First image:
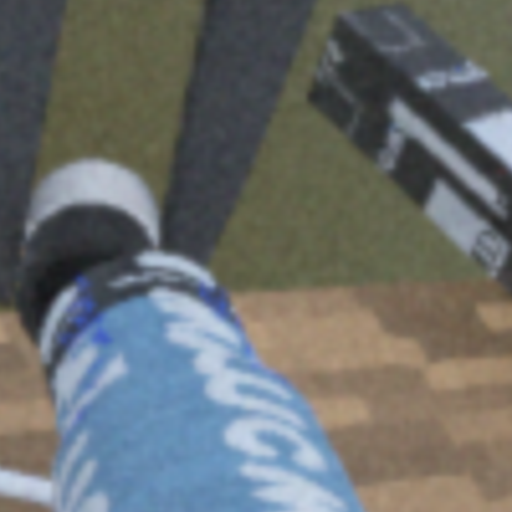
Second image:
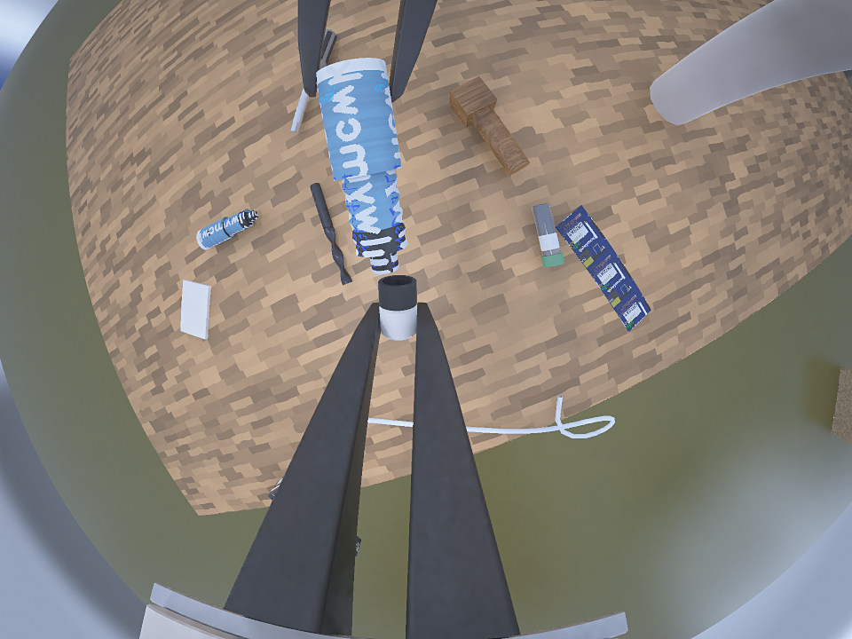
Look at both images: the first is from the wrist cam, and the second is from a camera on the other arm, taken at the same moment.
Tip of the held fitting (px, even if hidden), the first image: (128, 312)
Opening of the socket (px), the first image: (87, 303)
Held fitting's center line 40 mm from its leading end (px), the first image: (194, 489)
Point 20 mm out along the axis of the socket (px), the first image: (83, 388)
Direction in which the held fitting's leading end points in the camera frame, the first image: [-0.29, -0.56, 0.77]
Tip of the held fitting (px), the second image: (385, 269)
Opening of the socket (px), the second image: (397, 280)
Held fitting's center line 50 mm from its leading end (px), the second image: (362, 141)
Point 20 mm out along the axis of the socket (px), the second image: (395, 231)
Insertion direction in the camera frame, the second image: [0.00, 0.91, 0.42]
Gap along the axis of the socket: 5.3 mm
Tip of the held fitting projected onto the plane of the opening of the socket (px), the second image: (386, 282)
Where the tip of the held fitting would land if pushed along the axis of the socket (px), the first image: (128, 291)
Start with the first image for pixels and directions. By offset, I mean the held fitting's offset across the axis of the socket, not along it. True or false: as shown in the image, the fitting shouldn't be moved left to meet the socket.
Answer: False
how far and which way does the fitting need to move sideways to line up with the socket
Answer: 4.4 mm left
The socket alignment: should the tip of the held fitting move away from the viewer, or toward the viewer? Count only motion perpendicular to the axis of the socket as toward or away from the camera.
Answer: Away
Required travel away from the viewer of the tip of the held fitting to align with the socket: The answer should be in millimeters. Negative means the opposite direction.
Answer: 1.4
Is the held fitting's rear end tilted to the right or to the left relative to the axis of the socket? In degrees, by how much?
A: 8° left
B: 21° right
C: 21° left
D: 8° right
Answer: D
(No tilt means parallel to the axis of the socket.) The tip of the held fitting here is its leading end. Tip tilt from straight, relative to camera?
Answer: 2° away from the camera.
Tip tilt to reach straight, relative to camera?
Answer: 2° toward the camera.
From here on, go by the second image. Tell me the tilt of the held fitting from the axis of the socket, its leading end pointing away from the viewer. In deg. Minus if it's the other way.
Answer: 3
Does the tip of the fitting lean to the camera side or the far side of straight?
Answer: It leans to the far side, by 3°.
